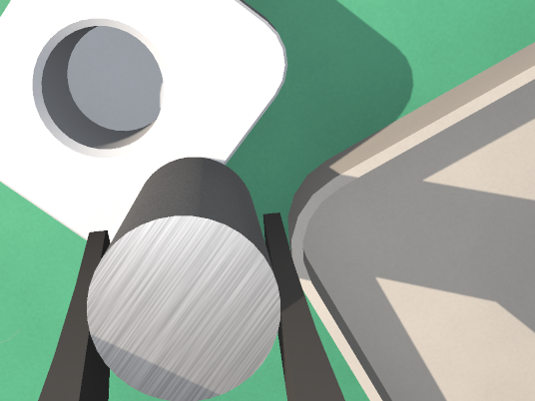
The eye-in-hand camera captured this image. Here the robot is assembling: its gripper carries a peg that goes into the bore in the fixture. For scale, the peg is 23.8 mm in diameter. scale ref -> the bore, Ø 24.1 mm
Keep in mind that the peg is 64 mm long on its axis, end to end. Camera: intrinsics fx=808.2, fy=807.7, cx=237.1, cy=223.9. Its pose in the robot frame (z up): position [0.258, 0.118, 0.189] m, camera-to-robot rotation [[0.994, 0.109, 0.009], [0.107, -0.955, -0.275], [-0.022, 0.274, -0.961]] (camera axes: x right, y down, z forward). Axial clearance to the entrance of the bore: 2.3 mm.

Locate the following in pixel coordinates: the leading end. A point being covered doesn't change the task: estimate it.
[194, 216]
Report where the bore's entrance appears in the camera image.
[101, 89]
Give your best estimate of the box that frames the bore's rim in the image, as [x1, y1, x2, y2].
[39, 26, 162, 150]
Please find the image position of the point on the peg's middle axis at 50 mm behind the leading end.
[187, 282]
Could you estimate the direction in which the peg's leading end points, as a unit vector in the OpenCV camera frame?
[-0.03, -0.19, 0.98]
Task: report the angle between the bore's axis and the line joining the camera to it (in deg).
12°
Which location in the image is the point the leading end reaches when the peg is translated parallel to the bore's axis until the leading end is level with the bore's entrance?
[195, 213]
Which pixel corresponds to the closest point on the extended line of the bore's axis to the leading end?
[99, 91]
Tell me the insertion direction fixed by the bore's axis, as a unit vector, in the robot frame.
[0.00, 0.00, -1.00]
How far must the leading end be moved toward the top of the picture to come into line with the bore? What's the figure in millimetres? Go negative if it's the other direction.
24.8
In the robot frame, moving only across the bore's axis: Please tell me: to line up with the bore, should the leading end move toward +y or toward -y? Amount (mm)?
+y, 22.7 mm
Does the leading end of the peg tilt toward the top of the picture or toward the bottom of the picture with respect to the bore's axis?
Down
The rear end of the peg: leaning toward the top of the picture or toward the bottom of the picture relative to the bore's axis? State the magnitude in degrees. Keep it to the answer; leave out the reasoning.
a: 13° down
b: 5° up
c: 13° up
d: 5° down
b
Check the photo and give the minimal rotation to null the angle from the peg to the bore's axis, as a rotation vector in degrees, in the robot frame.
[5, -2, 0]
